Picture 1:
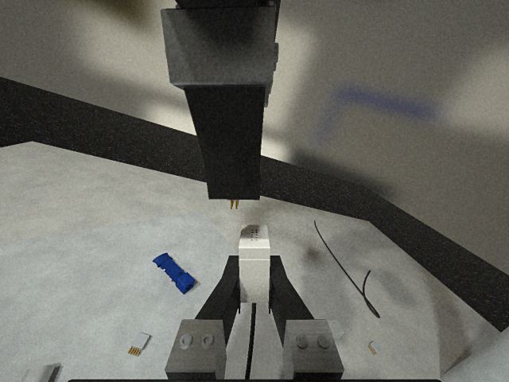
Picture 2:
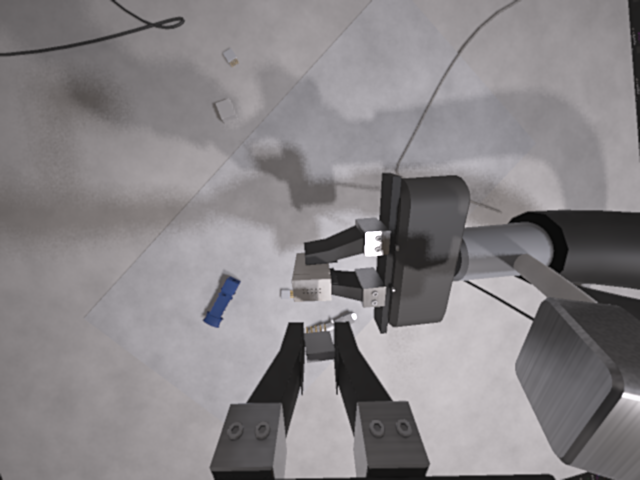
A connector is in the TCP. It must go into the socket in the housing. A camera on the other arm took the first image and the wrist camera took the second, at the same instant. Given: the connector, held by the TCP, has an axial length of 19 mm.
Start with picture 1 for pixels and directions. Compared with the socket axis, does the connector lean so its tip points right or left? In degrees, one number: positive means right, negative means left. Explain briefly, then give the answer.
Tip at x=235, y=203
10 mm back along its center line: x=234, y=186
If it were straight, that would be at x=234, y=185
The difference has a component of 0.1 px right
At about 1.97 px/mm, that's 0.1 / 1.97 = 0.1 mm
Its rear end leans asin(0.1 / 10) = 1° that way, so its tip points left
Answer: -1

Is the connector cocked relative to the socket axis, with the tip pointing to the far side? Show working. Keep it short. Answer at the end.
If it were straight, the connector would be seen about 67° from end-on
It's seen about 59° from end-on
Its rear end leans 67 - 59 = 8° to the near side, so its tip points to the far side
Answer: yes

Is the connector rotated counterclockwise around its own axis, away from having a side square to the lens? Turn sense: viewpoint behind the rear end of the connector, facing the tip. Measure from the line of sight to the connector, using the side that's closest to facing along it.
no

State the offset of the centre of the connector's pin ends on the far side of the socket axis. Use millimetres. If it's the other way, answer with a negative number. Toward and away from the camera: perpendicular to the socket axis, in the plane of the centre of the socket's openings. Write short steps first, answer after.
Picture 1: tip at x=235, y=203, socket at x=254, y=234
Picture 2: tip at x=315, y=327, socket at x=311, y=291
Let g be the gap along the axis, d the offset away from picture 1's camera, and s the offset to the right in picture 1
s ≈ -10.3 mm
In picture 1 it looks 16.1 mm out along the axis: 0.84 g + 0.54 d + 0.03 s = 16.1
In picture 2 it looks 2.9 mm across the axis (right is positive): -0.99 d - 0.15 s = 2.9
Solving: g = 20.4 mm, d = -1.4 mm
Answer: -1.4

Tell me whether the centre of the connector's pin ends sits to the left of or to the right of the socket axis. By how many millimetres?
left, 10.3 mm

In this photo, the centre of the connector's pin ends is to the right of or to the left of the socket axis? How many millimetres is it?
left, 10.3 mm

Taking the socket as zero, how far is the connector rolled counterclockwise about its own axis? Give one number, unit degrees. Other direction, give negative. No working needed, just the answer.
-2
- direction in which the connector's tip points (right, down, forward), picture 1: [-0.01, 0.89, 0.45]
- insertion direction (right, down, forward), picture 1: [0.00, 0.95, 0.32]
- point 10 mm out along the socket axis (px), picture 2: x=311, y=301
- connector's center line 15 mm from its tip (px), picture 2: x=319, y=349
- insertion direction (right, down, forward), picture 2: [-0.01, -0.40, 0.92]
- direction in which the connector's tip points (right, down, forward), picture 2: [-0.15, -0.38, 0.91]
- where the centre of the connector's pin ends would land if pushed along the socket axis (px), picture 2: x=315, y=304
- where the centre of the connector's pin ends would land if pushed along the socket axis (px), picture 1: x=236, y=236
